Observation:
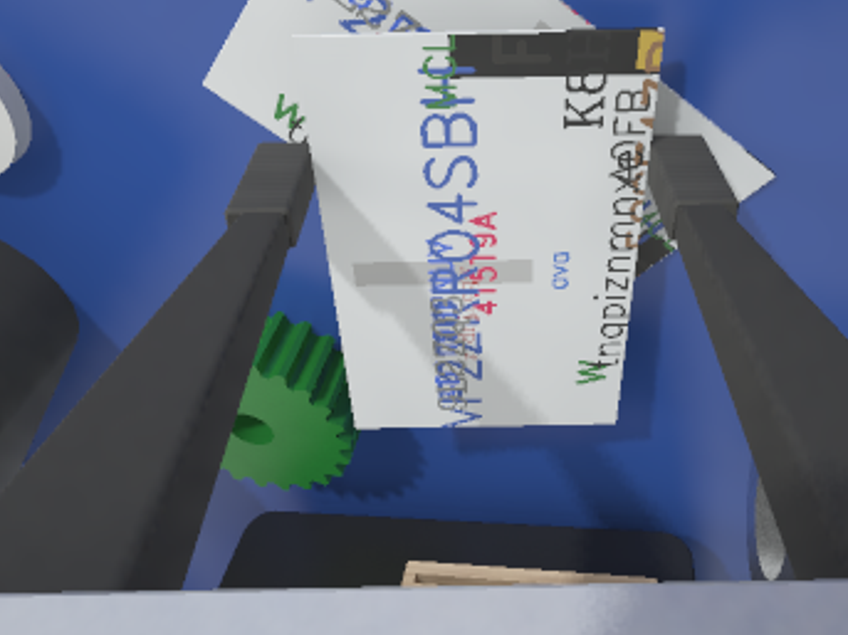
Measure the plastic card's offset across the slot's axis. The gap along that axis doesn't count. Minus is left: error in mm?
4 mm
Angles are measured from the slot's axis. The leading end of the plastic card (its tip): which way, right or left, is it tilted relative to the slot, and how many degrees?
Left, 12°
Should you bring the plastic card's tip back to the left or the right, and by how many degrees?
The right, 12°
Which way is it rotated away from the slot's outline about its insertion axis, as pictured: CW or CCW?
CCW
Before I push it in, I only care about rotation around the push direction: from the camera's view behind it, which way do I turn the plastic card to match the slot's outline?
Clockwise
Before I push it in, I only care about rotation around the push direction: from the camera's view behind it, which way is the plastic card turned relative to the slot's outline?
Counterclockwise
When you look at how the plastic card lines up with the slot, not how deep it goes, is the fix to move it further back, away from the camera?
No
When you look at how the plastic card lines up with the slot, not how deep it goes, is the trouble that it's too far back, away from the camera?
Yes
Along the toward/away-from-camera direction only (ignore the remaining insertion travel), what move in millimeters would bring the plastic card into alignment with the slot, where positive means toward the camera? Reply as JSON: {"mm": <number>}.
{"mm": 7}
